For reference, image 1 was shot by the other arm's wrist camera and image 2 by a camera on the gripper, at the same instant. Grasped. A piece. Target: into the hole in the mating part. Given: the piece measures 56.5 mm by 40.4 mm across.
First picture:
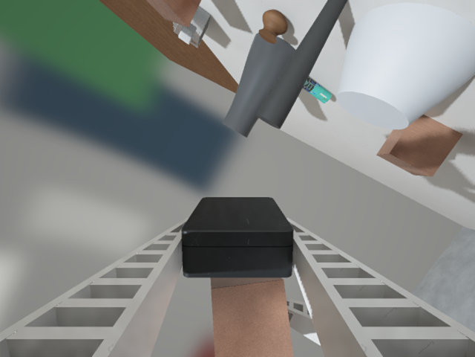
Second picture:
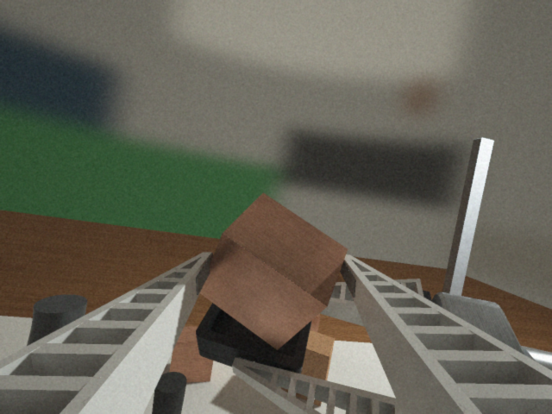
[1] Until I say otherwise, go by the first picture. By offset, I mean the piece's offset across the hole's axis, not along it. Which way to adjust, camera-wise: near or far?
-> Near.

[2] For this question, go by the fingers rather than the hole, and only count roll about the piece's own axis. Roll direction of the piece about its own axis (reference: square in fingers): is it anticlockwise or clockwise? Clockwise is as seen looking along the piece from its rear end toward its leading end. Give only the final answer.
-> clockwise

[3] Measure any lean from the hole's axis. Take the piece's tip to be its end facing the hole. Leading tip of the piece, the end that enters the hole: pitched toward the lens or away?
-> Away

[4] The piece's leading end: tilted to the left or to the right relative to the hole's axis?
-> left

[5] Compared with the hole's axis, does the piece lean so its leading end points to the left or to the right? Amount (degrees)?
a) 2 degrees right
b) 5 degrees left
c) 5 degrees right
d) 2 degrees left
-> b

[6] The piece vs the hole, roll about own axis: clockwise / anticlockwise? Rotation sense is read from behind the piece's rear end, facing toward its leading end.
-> clockwise

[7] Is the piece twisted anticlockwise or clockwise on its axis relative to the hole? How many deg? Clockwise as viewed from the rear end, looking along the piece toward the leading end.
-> clockwise, 8 degrees
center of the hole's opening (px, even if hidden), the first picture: [237, 246]
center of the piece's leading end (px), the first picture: [240, 274]
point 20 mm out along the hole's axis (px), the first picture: [237, 275]
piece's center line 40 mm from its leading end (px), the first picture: [246, 343]
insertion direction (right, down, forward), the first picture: [0.00, -0.99, -0.14]
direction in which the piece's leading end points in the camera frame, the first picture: [-0.09, -0.97, 0.22]
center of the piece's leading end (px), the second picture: [254, 295]
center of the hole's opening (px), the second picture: [259, 314]
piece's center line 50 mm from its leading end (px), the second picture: [284, 251]
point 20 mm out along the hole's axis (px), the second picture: [260, 295]
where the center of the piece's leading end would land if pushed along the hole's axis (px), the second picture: [253, 316]
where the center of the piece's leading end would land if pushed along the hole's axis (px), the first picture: [241, 244]

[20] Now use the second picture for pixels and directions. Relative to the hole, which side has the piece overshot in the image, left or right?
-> Left

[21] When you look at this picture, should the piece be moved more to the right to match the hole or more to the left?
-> right

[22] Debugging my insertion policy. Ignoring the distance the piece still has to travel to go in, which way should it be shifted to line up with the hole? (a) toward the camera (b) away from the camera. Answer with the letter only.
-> b
